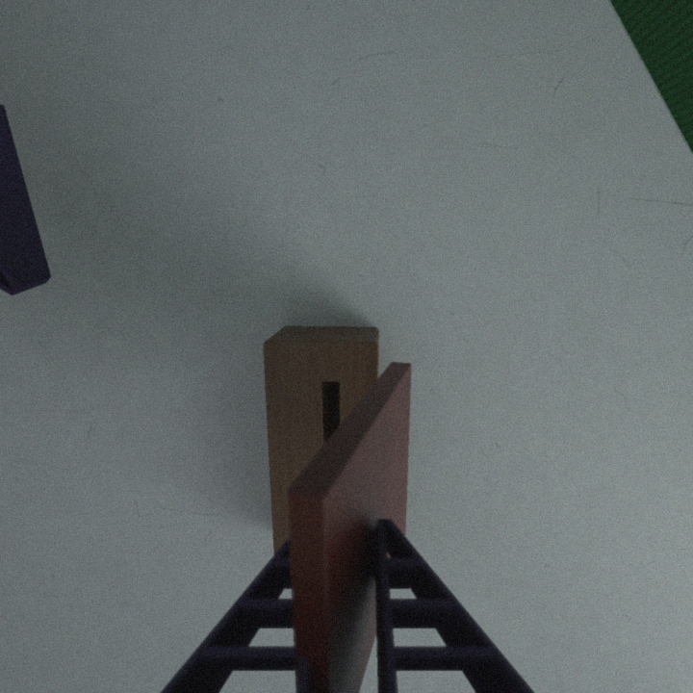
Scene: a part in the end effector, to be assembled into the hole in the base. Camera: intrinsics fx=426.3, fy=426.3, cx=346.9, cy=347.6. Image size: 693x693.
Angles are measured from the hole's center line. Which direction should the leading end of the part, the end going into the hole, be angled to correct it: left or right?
left

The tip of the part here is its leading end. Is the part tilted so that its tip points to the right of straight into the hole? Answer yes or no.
yes

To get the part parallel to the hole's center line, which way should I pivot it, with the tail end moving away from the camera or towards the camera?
Towards

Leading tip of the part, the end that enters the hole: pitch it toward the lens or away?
Away

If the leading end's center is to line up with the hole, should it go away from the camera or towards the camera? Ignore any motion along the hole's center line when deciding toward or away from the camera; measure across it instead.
Away

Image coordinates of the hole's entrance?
x=331, y=454

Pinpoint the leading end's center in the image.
x=399, y=451

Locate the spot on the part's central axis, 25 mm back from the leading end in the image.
x=383, y=487

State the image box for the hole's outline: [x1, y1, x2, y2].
[321, 381, 340, 521]

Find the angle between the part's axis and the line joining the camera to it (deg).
29.4

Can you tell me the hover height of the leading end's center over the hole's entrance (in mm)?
30.3

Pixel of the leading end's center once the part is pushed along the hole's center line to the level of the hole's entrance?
x=397, y=419

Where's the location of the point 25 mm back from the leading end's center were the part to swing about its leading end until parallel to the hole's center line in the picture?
x=401, y=488
